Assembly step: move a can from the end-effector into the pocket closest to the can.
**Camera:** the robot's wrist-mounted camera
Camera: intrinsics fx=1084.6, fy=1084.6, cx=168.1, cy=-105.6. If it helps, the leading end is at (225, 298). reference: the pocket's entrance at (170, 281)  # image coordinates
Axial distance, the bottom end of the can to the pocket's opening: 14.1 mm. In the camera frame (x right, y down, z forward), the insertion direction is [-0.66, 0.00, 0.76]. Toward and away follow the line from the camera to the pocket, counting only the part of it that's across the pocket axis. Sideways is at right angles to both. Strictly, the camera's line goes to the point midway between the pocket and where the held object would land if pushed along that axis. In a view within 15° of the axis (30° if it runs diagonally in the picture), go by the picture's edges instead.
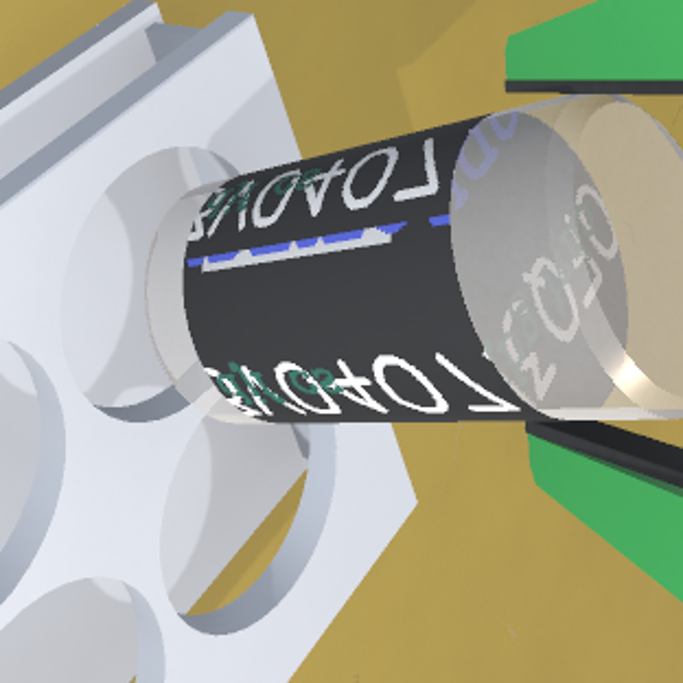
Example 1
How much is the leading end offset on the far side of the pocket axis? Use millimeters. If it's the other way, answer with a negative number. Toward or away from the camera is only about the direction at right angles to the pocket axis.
-1.2
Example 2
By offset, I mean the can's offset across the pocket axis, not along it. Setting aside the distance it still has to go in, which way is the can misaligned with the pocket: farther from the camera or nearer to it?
Nearer
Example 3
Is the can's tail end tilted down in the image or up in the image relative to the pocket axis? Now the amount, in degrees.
18° up
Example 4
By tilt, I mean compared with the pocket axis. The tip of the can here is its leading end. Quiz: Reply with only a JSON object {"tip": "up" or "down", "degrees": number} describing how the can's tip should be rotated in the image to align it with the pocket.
{"tip": "up", "degrees": 18}
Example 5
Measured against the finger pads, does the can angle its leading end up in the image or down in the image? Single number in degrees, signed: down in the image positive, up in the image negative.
13
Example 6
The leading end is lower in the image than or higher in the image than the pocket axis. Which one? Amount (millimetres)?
0.9 mm higher
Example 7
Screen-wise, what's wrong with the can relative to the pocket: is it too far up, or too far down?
It's too far up on the screen.
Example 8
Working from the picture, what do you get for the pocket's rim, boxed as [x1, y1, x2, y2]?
[60, 146, 263, 421]
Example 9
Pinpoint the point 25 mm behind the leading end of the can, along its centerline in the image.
(342, 283)
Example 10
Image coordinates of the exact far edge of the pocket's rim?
(252, 315)
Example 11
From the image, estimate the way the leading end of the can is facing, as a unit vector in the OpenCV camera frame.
[-0.63, 0.35, 0.70]
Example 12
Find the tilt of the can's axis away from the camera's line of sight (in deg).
42
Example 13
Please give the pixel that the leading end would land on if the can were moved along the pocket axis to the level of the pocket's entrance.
(167, 274)
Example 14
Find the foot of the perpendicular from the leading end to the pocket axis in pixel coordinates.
(228, 306)
